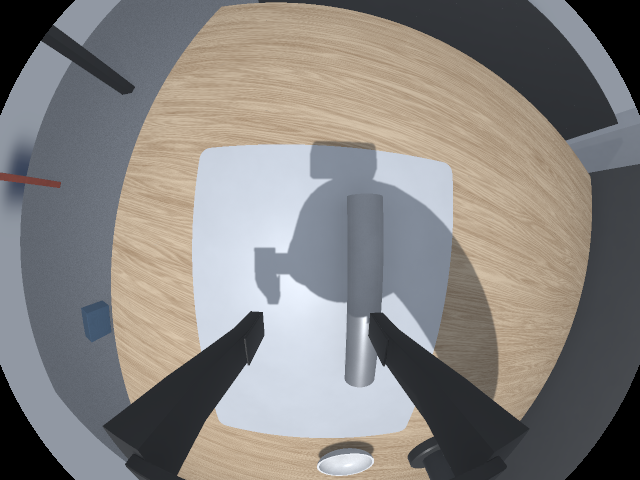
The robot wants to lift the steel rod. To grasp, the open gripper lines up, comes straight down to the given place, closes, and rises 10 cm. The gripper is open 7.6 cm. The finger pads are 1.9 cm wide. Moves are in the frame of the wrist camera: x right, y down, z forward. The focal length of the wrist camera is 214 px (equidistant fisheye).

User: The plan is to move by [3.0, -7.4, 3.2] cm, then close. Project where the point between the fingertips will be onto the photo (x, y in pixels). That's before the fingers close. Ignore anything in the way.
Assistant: [353, 224]

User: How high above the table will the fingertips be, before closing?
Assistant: 1.1 cm

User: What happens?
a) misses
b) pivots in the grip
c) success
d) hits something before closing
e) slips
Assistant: b
